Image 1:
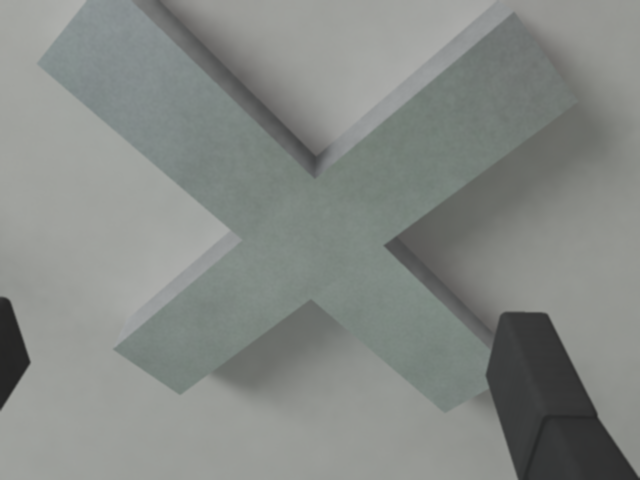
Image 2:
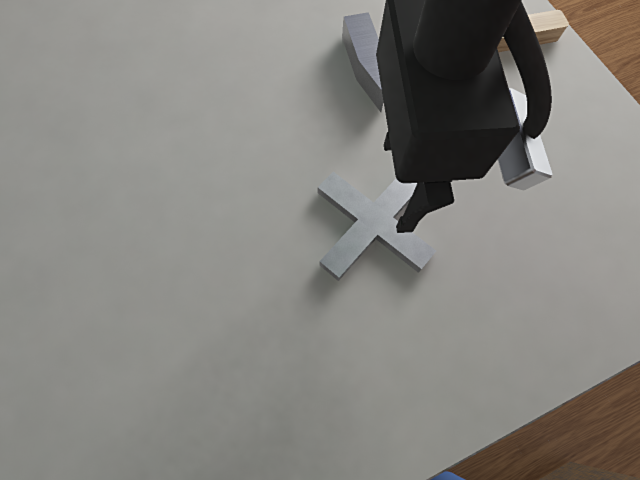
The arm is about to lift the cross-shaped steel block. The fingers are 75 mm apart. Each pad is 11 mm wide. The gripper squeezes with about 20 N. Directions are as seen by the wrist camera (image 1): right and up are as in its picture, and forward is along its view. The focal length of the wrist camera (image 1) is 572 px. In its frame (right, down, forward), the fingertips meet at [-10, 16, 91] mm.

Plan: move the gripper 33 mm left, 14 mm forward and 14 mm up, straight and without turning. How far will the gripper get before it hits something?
All the way

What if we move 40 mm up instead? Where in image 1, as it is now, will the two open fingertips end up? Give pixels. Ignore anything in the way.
[23, 82] and [492, 95]

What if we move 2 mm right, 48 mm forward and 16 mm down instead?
[132, 364] and [441, 373]
